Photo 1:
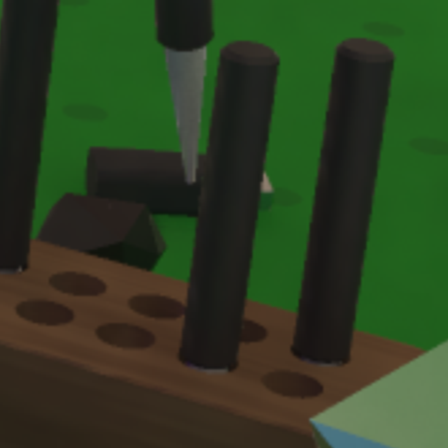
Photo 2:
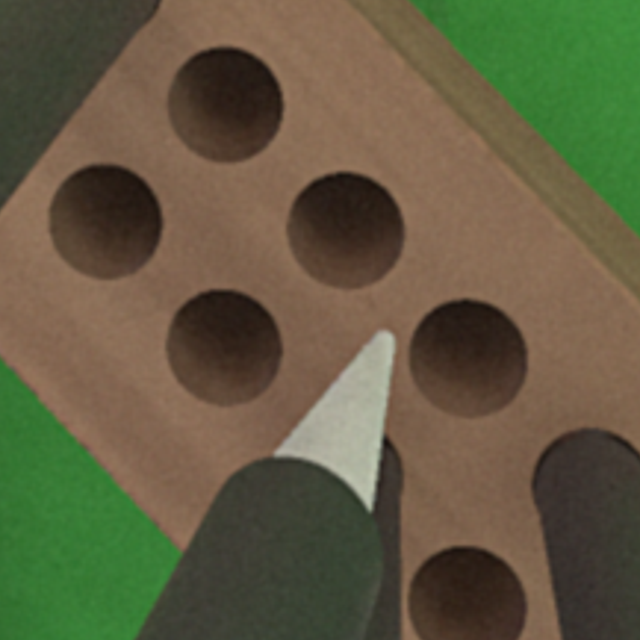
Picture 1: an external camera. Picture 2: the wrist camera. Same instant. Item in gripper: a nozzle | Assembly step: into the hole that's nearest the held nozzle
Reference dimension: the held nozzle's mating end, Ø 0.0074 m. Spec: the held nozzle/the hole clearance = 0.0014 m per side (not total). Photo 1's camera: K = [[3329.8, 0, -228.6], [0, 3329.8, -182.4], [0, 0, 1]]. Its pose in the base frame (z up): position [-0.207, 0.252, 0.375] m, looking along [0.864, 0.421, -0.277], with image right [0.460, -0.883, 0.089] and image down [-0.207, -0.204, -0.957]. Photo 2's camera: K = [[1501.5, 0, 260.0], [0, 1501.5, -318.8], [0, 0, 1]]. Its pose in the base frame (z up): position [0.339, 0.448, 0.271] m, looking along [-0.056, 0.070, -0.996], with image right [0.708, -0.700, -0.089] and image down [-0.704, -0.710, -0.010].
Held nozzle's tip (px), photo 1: (190, 181)
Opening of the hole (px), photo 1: (157, 306)
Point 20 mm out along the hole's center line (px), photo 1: (171, 199)
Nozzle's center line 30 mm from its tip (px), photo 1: (184, 19)
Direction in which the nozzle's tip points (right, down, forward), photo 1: [0.08, 0.94, 0.32]
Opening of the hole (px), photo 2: (345, 230)
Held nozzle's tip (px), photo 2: (384, 341)
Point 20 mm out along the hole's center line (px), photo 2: (336, 327)
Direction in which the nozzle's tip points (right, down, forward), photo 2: [0.26, 0.01, 0.97]
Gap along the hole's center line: 23 mm
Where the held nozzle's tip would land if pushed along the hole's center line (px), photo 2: (386, 226)
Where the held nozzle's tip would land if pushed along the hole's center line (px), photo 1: (174, 304)
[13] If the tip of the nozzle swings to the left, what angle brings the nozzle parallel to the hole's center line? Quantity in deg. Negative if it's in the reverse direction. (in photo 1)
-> +9
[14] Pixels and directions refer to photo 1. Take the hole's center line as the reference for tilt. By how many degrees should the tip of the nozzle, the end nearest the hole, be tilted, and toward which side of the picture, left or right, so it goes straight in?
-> 9° to the left
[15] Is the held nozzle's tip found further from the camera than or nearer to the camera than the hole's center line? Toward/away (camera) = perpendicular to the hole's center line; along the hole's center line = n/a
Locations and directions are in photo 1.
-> Further
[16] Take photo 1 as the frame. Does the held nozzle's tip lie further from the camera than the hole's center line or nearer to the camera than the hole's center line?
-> Further
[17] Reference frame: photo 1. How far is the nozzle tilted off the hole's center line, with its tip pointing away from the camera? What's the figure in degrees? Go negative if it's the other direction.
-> +4
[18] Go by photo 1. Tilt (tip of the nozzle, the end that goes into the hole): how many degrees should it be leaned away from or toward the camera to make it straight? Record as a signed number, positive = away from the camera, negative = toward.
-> -4°
